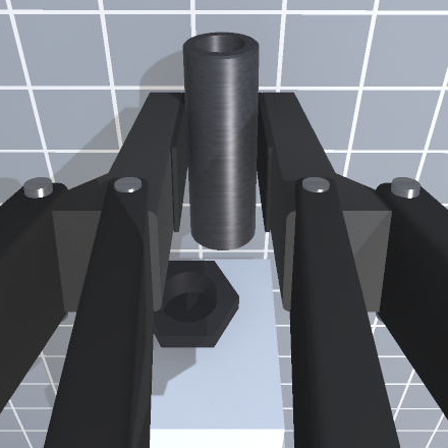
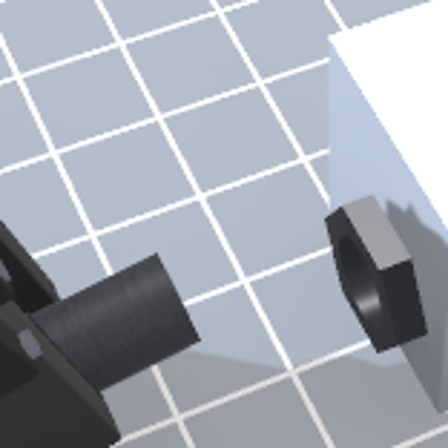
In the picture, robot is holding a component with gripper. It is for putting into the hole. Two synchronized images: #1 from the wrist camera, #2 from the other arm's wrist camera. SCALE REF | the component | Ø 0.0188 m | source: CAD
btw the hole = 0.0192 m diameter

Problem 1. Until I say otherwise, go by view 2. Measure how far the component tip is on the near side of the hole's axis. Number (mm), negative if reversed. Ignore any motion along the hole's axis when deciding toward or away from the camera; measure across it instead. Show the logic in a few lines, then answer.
View 2: tip at [179, 296], hole at [359, 281]
View 1: tip at [223, 228], hole at [189, 296]
Let g be the gap along the axis, d the offset away from view 2's camera, and s the offset downward in view 2
s ≈ -9.5 mm
In view 2 it looks 33.1 mm out along the axis: 0.97 g + 0.25 d = 33.1
In view 1 it looks 11.0 mm across the axis (right is positive): 0.62 d - 0.79 s = 11.0
Solving: g = 32.7 mm, d = 5.6 mm
So: -5.6

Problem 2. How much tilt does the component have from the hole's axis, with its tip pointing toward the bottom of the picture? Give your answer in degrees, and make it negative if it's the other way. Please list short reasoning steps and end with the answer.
Tip at [179, 296]
20 mm back along its center line: [82, 345]
If it were straight, that would be at [78, 334]
The difference has a component of 10.9 px toward the bottom of the picture
At about 5.35 px/mm, that's 10.9 / 5.35 = 2.0 mm
Its back end leans asin(2.0 / 20) = 6° that way, so its tip points toward the top of the picture
So: -6

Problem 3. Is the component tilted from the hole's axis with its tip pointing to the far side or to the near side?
Near side
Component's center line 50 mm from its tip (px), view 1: [221, 69]
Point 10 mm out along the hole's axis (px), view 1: [187, 276]
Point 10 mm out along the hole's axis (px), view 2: [312, 299]
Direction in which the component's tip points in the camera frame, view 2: [0.88, -0.44, 0.18]
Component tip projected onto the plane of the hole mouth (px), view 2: [335, 237]
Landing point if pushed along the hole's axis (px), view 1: [222, 296]
